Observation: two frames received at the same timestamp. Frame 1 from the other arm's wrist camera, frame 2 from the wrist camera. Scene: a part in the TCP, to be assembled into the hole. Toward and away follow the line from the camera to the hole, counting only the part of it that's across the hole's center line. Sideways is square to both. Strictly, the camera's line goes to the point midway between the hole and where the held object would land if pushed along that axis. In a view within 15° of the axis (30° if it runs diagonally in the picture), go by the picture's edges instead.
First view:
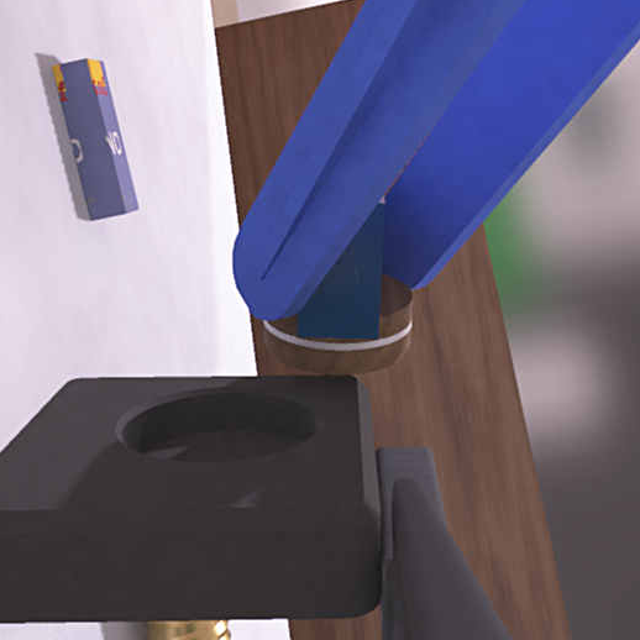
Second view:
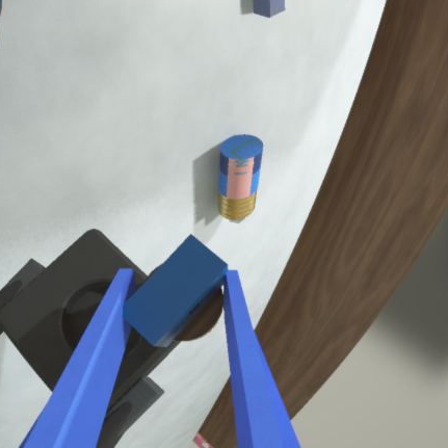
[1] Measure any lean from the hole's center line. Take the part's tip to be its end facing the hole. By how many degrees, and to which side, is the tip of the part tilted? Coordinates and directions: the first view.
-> 2° to the left

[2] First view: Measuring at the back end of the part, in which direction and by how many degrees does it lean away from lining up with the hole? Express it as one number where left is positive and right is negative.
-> -2°

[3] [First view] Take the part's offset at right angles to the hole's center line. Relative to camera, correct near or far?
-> Near

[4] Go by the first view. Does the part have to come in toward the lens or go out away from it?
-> in

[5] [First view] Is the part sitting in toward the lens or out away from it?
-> out

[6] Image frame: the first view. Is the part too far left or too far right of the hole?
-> right

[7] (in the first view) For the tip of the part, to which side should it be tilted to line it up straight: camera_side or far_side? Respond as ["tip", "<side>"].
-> ["tip", "camera_side"]
